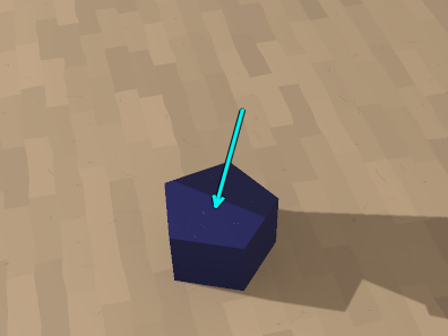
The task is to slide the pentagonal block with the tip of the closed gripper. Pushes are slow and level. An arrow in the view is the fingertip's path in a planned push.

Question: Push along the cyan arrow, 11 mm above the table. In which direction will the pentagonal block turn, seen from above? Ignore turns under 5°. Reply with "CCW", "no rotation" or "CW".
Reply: no rotation
